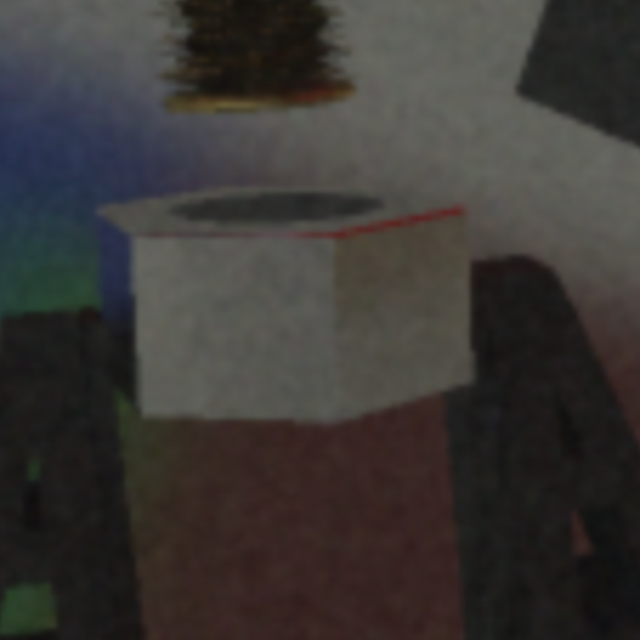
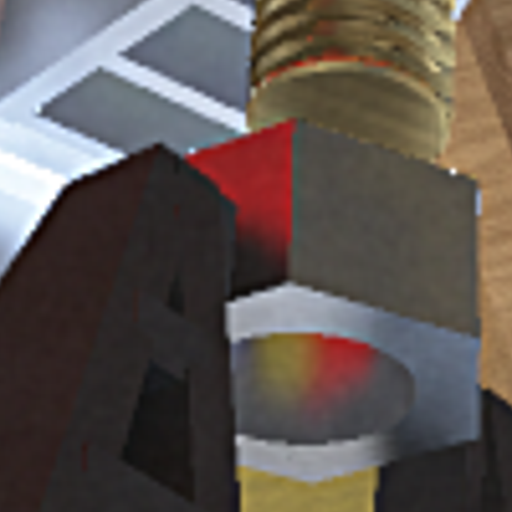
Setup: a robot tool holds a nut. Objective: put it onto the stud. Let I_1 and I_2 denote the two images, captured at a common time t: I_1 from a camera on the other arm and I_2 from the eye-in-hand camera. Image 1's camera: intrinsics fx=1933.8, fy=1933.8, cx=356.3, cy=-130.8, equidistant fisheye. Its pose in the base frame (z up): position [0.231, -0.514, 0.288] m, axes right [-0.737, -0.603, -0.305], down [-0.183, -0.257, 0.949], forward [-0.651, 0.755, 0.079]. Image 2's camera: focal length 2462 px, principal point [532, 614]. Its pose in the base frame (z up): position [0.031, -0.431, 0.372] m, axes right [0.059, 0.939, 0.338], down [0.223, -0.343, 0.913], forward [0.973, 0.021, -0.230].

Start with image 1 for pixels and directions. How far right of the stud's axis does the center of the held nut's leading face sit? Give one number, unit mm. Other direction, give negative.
1
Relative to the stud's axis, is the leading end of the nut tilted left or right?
Right
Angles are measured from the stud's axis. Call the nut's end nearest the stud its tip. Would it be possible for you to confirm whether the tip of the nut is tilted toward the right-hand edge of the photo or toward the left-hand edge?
It is tilted toward the right-hand edge.
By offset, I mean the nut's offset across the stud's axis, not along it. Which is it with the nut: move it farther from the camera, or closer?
Move it farther from the camera, 3 mm.
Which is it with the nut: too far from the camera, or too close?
Too close to the camera, 3 mm.
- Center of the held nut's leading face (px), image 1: [277, 207]
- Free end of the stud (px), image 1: [259, 104]
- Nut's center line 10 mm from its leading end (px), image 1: [283, 375]
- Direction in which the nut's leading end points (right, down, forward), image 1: [-0.03, -1.00, 0.04]
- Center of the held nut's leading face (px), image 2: [304, 230]
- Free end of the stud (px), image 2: [348, 129]
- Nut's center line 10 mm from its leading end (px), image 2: [301, 387]
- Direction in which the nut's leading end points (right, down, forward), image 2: [-0.02, -0.92, 0.40]
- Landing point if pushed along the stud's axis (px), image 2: [310, 144]
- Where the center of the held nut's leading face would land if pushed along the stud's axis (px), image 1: [269, 106]
